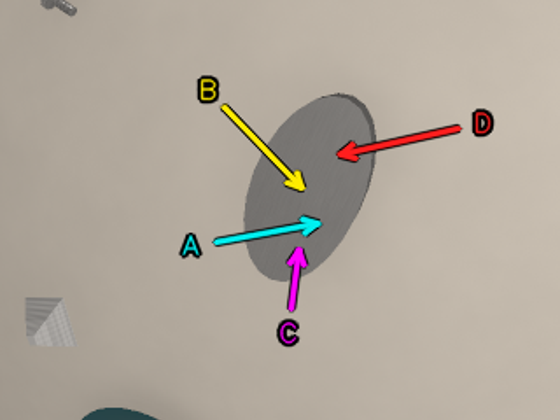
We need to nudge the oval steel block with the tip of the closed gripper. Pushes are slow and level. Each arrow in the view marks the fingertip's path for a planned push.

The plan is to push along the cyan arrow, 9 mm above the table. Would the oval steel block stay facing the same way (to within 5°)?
No
